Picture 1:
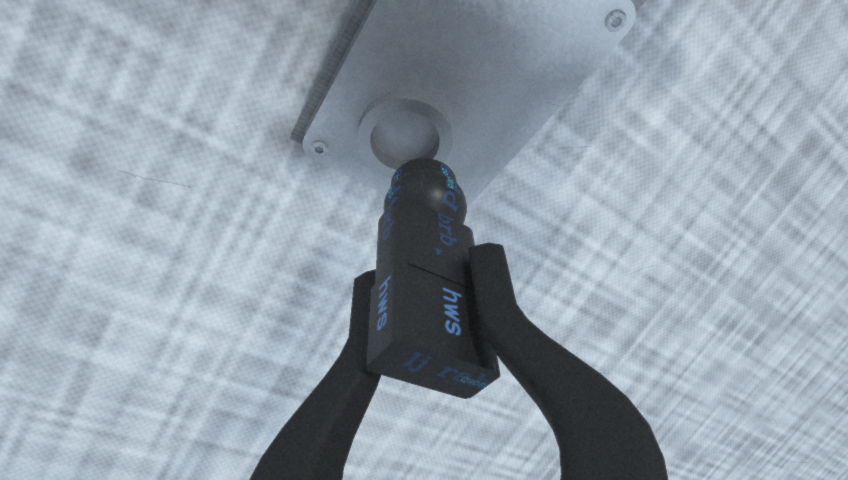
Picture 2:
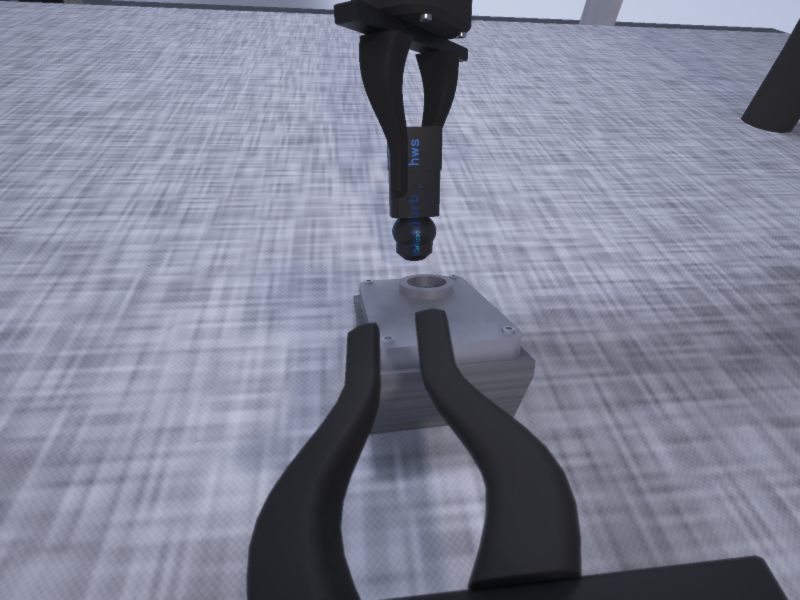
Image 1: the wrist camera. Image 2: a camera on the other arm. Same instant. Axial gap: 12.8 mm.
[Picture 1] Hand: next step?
Move the held component 5.2 mm left and 3.9 mm closer to the camera. Then guide it straight in.
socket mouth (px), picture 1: (405, 142)
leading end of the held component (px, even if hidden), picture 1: (423, 178)
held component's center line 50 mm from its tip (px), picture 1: (431, 321)
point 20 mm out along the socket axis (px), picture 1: (404, 183)
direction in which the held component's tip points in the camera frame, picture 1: [-0.04, -0.69, 0.72]
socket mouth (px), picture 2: (426, 281)
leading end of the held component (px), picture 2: (414, 258)
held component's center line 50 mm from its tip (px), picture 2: (414, 154)
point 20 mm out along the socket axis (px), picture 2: (427, 243)
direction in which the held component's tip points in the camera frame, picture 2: [0.02, 0.93, 0.36]
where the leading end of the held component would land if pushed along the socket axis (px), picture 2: (414, 282)
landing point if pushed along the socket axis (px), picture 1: (422, 153)
